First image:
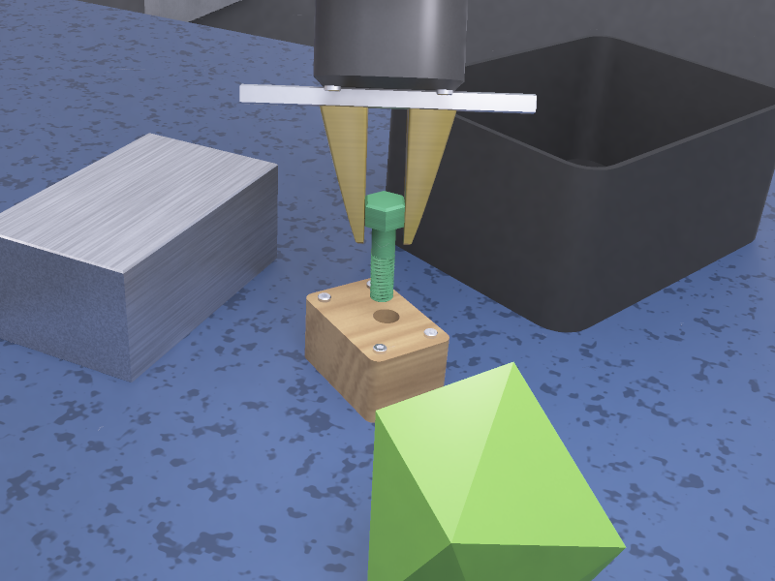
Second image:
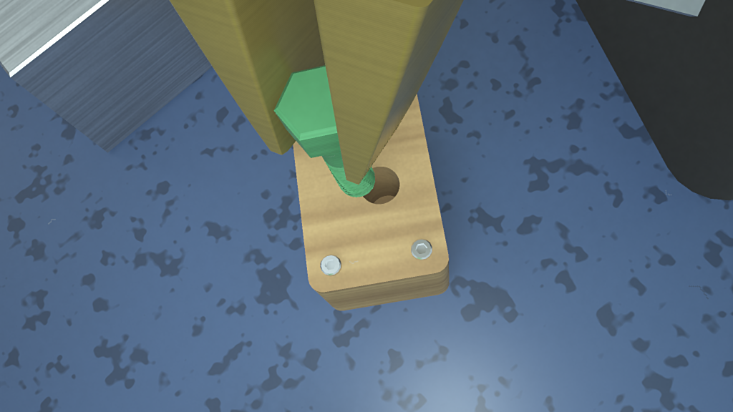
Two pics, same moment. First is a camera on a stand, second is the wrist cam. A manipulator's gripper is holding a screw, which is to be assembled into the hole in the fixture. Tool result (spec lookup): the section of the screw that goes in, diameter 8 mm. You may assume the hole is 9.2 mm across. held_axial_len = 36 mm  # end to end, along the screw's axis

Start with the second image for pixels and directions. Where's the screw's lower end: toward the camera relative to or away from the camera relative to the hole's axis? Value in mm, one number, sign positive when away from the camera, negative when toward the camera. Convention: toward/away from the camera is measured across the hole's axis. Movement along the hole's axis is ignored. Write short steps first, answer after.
The second image: leading end at (357, 180), hole at (379, 185)
The first image: leading end at (381, 296), hole at (386, 316)
Let g be the gap along the axis, d the offset away from the second image's camera, and s the offset to the right in the second image
s ≈ -4.2 mm
In the second image it looks 2.3 mm out along the axis: 0.37 g + 0.93 d + 0.04 s = 2.3
In the first image it looks 6.4 mm out along the axis: 0.85 g + 0.37 d + 0.37 s = 6.4
Solving: g = 9.9 mm, d = -1.3 mm
Answer: -1.3
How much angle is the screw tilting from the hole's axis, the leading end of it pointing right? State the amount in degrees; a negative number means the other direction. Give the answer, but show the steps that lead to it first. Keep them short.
Leading end at (357, 180)
30 mm back along its center line: (324, 116)
If it were straight, that would be at (331, 115)
The difference has a component of 6.4 px left
At about 5.99 px/mm, that's 6.4 / 5.99 = 1.1 mm
Its top leans asin(1.1 / 30) = 2° that way, so its leading end points right
Answer: +2
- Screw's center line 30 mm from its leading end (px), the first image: (384, 216)
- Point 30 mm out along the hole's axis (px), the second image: (361, 126)
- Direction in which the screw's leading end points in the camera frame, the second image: [0.17, 0.32, 0.93]
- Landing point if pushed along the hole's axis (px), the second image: (363, 196)
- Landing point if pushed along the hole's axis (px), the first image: (379, 321)
